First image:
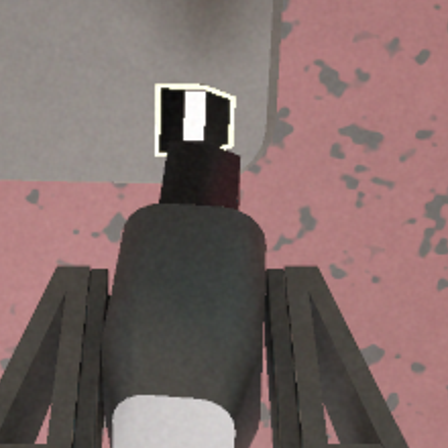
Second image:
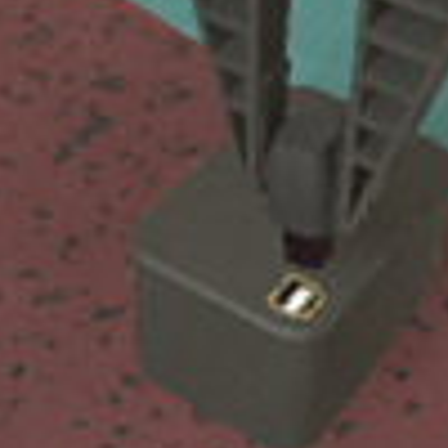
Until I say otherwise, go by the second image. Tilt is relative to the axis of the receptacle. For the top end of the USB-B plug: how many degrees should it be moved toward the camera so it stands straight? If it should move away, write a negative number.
+2°
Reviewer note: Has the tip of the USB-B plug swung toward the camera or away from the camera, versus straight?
The tip has swung 2° toward the camera.
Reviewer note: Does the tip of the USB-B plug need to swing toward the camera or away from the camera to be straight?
The tip needs to swing 2° away from the camera.
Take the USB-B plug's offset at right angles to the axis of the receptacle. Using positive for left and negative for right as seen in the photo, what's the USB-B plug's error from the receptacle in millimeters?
-2 mm
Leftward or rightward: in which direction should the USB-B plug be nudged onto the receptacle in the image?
Leftward
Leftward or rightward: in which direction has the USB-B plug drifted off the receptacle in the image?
Rightward
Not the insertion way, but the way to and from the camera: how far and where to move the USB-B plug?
1 mm closer to the camera
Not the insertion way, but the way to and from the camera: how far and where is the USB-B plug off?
1 mm too far from the camera
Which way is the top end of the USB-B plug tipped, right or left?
It's tipped left.
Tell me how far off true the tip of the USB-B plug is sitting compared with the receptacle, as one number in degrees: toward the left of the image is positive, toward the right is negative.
-5°
